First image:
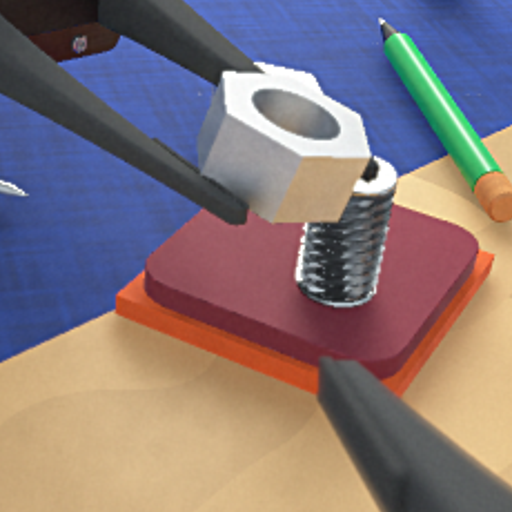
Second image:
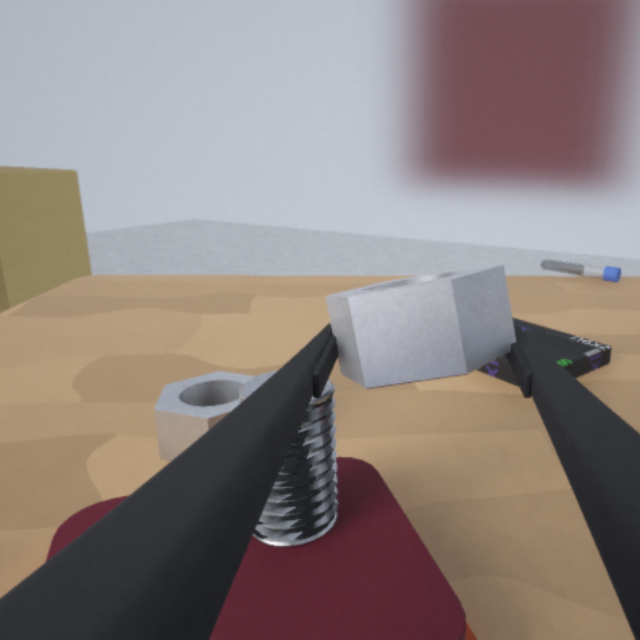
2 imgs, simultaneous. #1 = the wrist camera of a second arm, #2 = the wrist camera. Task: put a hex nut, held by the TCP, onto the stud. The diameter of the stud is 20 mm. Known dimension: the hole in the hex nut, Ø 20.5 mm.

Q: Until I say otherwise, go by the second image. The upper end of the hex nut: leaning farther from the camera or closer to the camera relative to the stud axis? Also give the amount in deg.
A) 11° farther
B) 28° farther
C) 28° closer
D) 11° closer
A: A
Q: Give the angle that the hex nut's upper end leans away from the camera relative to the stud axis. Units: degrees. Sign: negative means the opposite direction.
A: +11
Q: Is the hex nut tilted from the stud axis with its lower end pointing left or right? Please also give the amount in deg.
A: 10° right
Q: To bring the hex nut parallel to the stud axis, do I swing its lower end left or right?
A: left
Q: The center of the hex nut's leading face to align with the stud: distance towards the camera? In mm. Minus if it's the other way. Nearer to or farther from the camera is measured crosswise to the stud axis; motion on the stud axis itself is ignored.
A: -3.5
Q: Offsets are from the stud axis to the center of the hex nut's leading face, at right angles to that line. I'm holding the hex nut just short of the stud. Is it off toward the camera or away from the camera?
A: It's off toward the camera.
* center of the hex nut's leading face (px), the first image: (265, 179)
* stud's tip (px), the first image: (356, 171)
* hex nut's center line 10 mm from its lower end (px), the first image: (283, 141)
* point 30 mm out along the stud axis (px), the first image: (379, 51)
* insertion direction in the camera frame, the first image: [-0.04, 0.80, 0.60]
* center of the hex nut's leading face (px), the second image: (427, 362)
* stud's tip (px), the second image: (287, 385)
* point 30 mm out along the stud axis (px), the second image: (280, 242)
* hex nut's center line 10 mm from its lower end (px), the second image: (418, 314)
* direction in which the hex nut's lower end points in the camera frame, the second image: [0.18, 0.98, 0.12]
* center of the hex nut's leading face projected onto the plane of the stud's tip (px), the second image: (426, 389)
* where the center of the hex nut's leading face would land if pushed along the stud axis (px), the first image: (262, 203)
